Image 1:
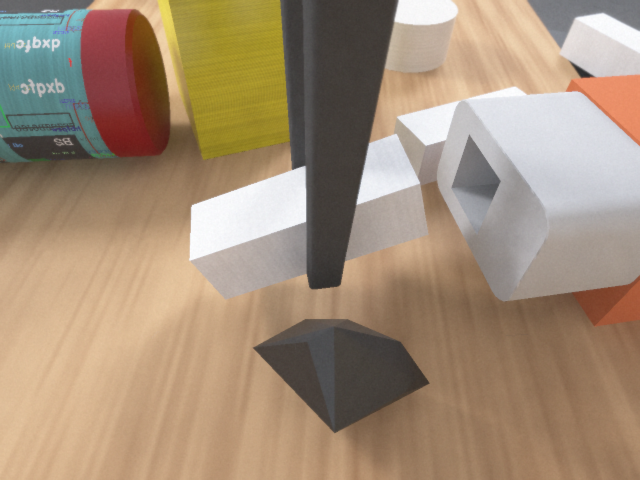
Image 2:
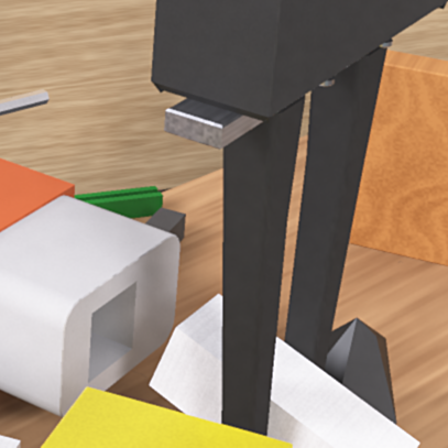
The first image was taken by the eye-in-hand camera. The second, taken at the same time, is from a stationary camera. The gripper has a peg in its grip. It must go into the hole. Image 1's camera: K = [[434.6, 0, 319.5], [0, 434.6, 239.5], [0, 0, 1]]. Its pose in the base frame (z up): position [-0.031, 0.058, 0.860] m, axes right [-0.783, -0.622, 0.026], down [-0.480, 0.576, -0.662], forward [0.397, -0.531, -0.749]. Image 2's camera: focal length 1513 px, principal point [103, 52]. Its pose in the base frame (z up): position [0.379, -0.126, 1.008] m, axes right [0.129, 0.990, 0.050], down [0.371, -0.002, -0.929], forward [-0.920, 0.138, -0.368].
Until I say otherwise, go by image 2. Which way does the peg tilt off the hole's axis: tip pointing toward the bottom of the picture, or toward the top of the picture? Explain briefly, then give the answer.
Tip at [184, 339]
30 mm back along its center line: [267, 402]
If it were straight, that would be at [275, 375]
The difference has a component of 27.9 px toward the bottom of the picture
At about 3.6 px/mm, that's 27.9 / 3.6 = 7.7 mm
Its back end leans asin(7.7 / 30) = 15° that way, so its tip points toward the top of the picture
So: up
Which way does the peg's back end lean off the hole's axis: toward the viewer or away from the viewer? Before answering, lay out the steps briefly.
If it were straight, the peg would be seen about 66° from end-on
It's seen about 77° from end-on
Its back end leans 77 - 66 = 11° away from the viewer, so its tip points toward the viewer
So: away
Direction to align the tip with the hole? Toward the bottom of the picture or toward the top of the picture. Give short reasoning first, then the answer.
Tip at [184, 339], hole at [112, 331]
Gap along the axis ≈ 23.0 mm
Pushed straight in, it lands at [118, 312]
Its miss has a component of 19.6 px toward the top of the picture
Scale that way ≈ 3.4 px/mm
Offset = 19.6 / 3.4 = 5.8 mm
So: down
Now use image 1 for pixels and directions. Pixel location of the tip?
[412, 184]
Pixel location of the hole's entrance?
[473, 185]
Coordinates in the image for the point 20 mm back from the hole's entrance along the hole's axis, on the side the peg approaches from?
[415, 190]
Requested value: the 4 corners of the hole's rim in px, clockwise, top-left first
[469, 134], [500, 181], [476, 235], [451, 188]
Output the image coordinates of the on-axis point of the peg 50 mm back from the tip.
[264, 234]
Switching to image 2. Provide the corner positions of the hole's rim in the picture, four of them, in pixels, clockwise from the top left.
[91, 313], [136, 280], [132, 348], [88, 383]
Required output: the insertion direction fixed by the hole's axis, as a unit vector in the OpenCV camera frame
[-0.82, -0.25, 0.51]
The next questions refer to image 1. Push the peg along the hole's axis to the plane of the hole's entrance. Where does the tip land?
[481, 178]
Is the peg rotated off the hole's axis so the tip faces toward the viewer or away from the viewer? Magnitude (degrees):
toward, 13°
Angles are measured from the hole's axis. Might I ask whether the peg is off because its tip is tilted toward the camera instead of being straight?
Yes
